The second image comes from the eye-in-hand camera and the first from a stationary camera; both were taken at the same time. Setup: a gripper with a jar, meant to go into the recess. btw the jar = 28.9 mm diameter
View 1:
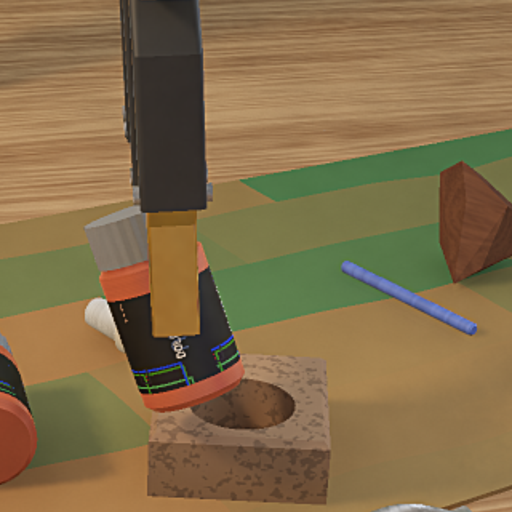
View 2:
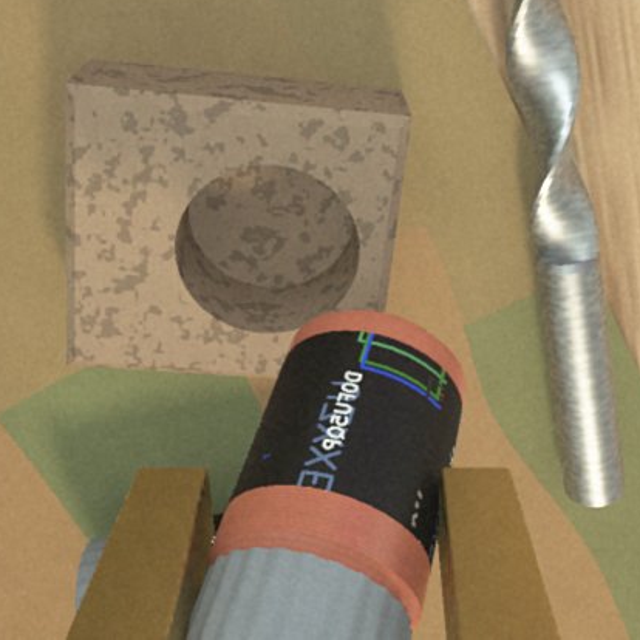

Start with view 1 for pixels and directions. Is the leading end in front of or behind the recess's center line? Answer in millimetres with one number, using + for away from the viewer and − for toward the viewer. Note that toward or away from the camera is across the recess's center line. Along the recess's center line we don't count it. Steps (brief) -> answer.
View 1: leading end at [197, 394], recess at [242, 403]
View 2: leading end at [379, 363], recess at [267, 252]
Let g be the gap along the axis, d the offset away from view 1's camera, and s the offset to the right in view 1
s ≈ -12.7 mm
In view 1 it looks 1.7 mm out along the axis: 0.88 g + 0.48 d + 0.01 s = 1.7
In view 2 it looks 19.7 mm across the axis (right is positive): -1.0 d - 0.03 s = 19.7
Solving: g = 12.6 mm, d = -19.3 mm
Answer: -19.3

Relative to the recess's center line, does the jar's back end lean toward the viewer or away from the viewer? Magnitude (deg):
15 deg away

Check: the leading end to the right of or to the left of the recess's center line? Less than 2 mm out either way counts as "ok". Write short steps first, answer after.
Leading end at [197, 394], recess at [242, 403]
Gap along the axis ≈ 12.5 mm
Pushed straight in, it lands at [195, 434]
Its miss has a component of 45.0 px to the left
Scale that way ≈ 3.56 px/mm
Offset = 45.0 / 3.56 = 12.6 mm
Answer: Left

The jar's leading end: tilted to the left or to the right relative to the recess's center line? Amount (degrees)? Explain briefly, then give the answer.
Leading end at [197, 394]
50 mm back along its center line: [136, 220]
If it were straight, that would be at [203, 224]
The difference has a component of 69.7 px to the left
At about 3.82 px/mm, that's 69.7 / 3.82 = 18.2 mm
Its back end leans asin(18.2 / 50) = 21° that way, so its leading end points to the right
Answer: 21 deg right
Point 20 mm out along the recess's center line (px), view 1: [245, 340]
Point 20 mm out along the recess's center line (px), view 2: [262, 307]
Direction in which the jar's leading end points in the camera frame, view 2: [0.23, -0.65, 0.72]
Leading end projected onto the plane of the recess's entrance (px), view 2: [374, 326]

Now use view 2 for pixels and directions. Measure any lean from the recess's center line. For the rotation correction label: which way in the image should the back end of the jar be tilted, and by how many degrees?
Right, 17°

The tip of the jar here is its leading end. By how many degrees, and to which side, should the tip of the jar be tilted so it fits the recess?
17° to the left

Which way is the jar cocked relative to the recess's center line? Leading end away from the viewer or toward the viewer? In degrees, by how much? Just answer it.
20 deg toward

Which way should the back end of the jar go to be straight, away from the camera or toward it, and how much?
Toward the camera, 20 degrees.
